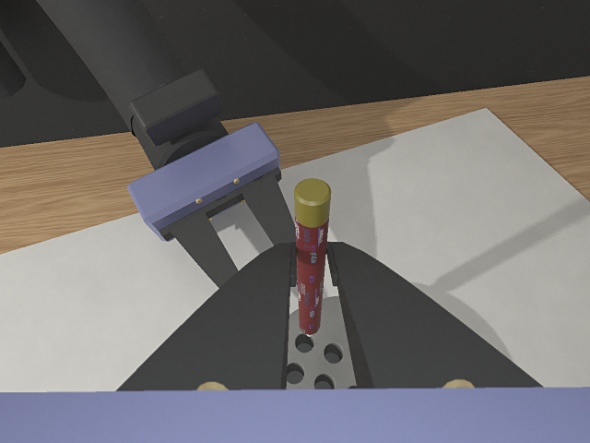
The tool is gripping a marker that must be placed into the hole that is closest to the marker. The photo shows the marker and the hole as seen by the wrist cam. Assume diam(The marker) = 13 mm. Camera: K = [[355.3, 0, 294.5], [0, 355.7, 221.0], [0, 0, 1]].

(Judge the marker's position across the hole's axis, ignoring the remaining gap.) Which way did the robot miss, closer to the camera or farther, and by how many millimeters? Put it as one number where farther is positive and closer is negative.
-1.4 mm
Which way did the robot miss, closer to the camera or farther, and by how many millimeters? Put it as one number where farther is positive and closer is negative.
-1.4 mm
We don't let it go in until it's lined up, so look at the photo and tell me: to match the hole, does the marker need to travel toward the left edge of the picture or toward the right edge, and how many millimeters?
Toward the left edge, 3.1 mm
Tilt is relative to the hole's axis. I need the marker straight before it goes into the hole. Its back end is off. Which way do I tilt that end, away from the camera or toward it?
Toward the camera.
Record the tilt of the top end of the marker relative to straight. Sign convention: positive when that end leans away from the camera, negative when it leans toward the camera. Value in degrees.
3°
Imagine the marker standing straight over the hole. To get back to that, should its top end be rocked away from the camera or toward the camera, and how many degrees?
Toward the camera, 3 degrees.
